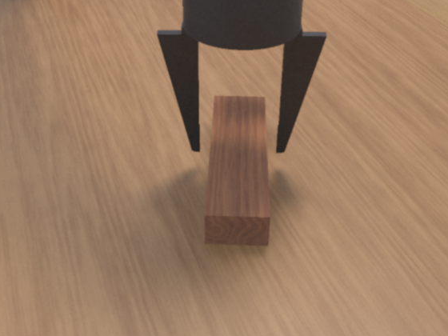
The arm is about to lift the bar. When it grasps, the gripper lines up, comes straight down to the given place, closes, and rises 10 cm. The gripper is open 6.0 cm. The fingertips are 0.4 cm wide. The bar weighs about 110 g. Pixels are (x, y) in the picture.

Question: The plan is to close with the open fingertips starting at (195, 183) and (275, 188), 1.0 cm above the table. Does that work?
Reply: Yes.
